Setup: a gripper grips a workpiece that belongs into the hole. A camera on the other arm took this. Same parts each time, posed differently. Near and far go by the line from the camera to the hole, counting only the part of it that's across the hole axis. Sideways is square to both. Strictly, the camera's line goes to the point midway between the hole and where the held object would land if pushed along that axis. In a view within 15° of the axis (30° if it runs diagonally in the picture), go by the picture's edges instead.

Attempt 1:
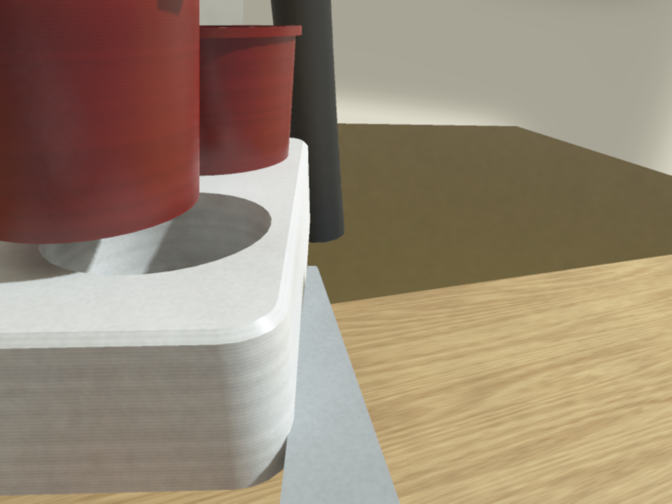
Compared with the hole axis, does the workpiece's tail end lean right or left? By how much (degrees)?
0.3° right

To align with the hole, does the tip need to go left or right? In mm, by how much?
10.2 mm right

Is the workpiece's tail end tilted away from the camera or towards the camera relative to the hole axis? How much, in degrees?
1.0° towards

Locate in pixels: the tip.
(93, 201)

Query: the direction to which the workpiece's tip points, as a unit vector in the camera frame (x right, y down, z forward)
[-0.01, 0.91, 0.42]

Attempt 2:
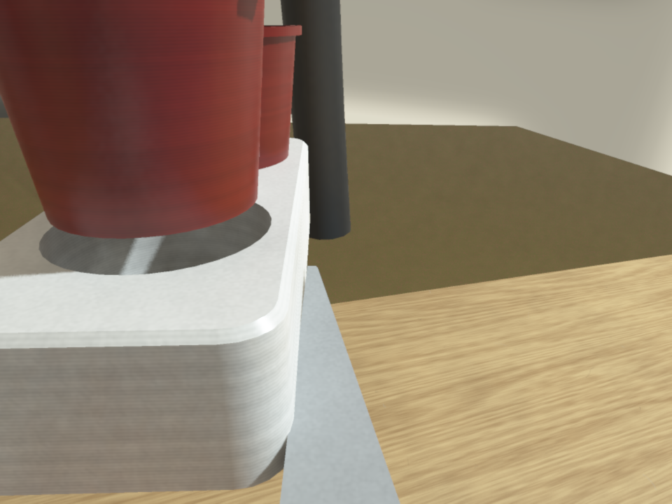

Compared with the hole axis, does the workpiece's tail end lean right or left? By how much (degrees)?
0.0°

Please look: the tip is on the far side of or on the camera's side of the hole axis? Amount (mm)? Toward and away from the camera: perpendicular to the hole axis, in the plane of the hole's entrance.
0.0 mm

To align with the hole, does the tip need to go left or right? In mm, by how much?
0.0 mm

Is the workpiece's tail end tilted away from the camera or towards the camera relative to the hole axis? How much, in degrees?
0.0°

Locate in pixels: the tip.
(158, 200)

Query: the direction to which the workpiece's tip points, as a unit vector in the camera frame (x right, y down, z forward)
[0.00, 0.91, 0.41]

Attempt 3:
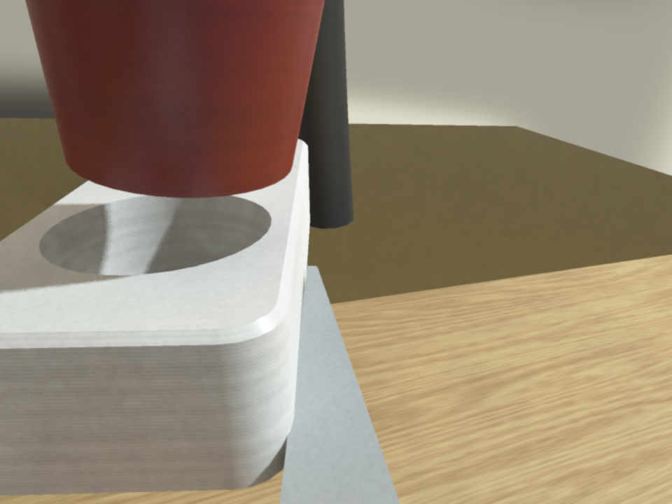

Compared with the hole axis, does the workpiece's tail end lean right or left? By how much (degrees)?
5.6° right

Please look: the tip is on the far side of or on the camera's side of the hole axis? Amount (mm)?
5.6 mm to the camera's side

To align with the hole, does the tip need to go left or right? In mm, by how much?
5.3 mm left

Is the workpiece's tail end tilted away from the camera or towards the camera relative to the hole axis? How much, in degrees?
6.2° towards

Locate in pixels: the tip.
(185, 155)

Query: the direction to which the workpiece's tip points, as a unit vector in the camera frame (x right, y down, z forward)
[-0.12, 0.87, 0.47]

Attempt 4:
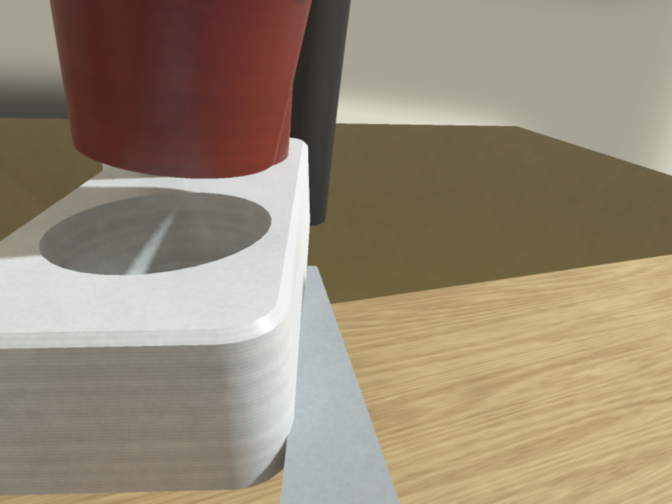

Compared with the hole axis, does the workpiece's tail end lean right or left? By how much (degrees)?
9.0° right

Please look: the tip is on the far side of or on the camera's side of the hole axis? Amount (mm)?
5.7 mm to the far side

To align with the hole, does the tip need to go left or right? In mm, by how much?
4.9 mm left

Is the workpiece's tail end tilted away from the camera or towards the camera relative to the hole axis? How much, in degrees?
3.9° towards

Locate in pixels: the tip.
(179, 146)

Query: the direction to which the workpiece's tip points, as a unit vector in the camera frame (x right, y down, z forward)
[-0.17, 0.89, 0.41]

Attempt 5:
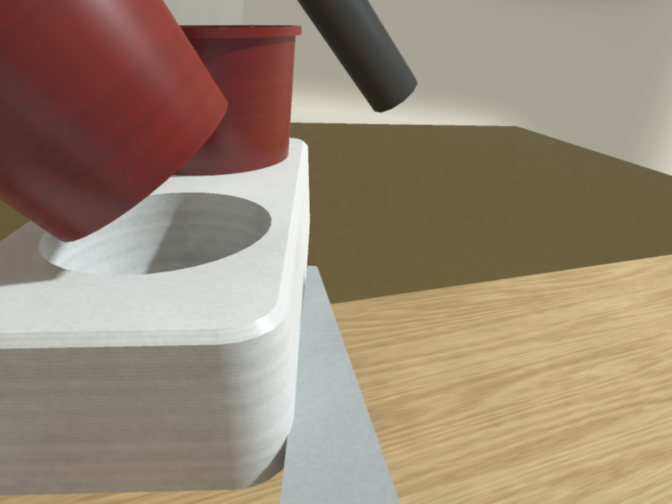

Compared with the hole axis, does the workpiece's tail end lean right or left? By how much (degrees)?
34.0° left

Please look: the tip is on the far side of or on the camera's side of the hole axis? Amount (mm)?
2.7 mm to the camera's side

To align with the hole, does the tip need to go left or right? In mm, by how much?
1.5 mm right

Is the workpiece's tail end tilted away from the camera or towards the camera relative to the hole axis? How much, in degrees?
0.5° towards

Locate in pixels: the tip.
(143, 164)

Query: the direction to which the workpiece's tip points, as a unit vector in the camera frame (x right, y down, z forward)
[0.52, 0.67, 0.53]
